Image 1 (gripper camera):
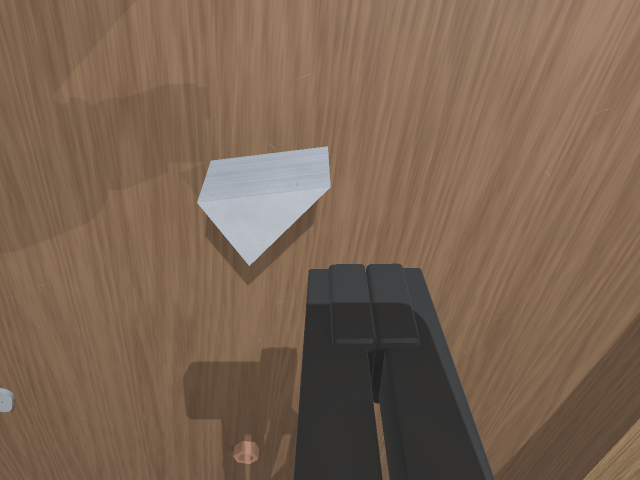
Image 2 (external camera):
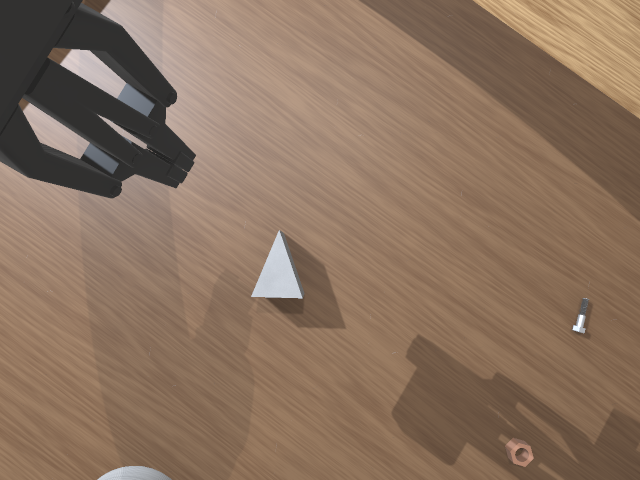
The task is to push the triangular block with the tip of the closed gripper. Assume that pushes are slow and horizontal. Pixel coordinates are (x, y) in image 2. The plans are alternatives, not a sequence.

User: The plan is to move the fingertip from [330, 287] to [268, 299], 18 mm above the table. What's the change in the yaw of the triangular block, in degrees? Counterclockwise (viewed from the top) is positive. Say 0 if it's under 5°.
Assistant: -64

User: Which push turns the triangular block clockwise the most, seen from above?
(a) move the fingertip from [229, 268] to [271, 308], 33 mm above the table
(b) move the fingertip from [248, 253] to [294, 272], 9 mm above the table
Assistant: (b)

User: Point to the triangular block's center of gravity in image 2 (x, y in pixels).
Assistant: [280, 273]
